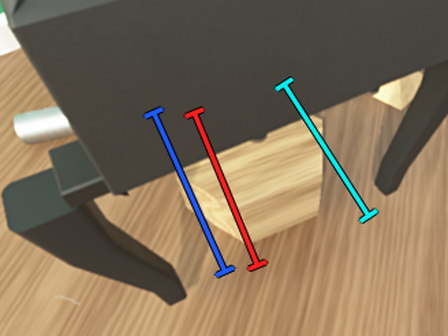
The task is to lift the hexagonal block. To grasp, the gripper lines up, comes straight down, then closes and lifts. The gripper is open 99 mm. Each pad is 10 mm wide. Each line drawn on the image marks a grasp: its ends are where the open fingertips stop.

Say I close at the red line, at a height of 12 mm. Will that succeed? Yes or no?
Yes
